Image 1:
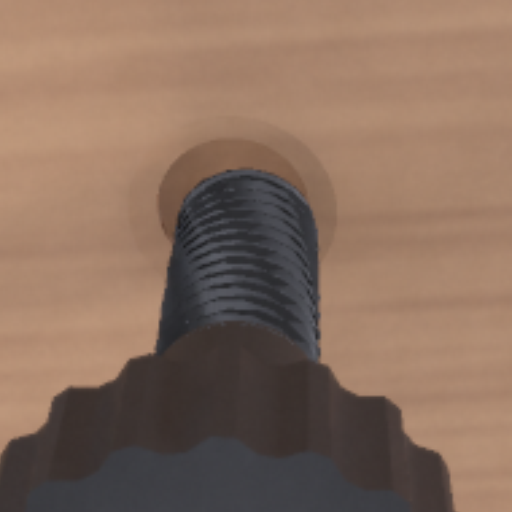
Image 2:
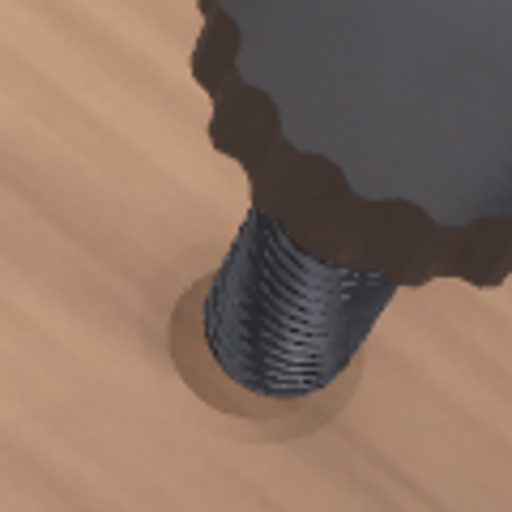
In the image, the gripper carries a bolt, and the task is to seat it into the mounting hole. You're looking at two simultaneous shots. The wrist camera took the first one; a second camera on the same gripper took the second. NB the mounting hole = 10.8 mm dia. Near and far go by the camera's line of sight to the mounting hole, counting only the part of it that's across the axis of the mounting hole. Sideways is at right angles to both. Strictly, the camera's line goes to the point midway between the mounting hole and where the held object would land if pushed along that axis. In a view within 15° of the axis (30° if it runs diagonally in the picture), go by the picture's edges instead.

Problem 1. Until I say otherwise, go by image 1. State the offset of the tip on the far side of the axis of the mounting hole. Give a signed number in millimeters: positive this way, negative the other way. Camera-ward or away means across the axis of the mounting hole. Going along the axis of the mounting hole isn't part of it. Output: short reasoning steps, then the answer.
Image 1: tip at (246, 230), mounting hole at (232, 212)
Image 2: tip at (277, 328), mounting hole at (252, 336)
Let g be the gap along the axis, d the offset away from image 1's camera, and s the offset to the right in image 1
s ≈ 1.2 mm
In image 1 it looks 1.0 mm out along the axis: 0.44 g + 0.9 d - 0.01 s = 1.0
In image 2 it looks 1.1 mm out along the axis: 0.43 g - 0.78 d - 0.44 s = 1.1
Solving: g = 3.1 mm, d = -0.4 mm
Answer: -0.4
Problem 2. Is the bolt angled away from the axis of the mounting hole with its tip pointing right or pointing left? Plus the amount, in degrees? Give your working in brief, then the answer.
Tip at (246, 230)
30 mm back along its center line: (228, 490)
If it were straight, that would be at (208, 487)
The difference has a component of 20.2 px right
At about 19.23 px/mm, that's 20.2 / 19.23 = 1.1 mm
Its back end leans asin(1.1 / 30) = 2° that way, so its tip points left
Answer: left, 2°
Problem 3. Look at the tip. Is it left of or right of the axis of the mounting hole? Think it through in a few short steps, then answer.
Tip at (246, 230), mounting hole at (232, 212)
Gap along the axis ≈ 3.1 mm
Pushed straight in, it lands at (249, 210)
Its miss has a component of 16.5 px right
Scale that way ≈ 14.19 px/mm
Offset = 16.5 / 14.19 = 1.2 mm
Answer: right
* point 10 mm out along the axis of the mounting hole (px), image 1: (221, 280)
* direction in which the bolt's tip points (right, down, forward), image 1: [-0.04, -0.46, 0.89]
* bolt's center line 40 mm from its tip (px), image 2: (448, 27)
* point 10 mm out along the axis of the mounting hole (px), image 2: (282, 272)
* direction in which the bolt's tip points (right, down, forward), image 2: [-0.11, 0.44, 0.89]
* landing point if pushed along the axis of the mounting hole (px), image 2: (268, 347)
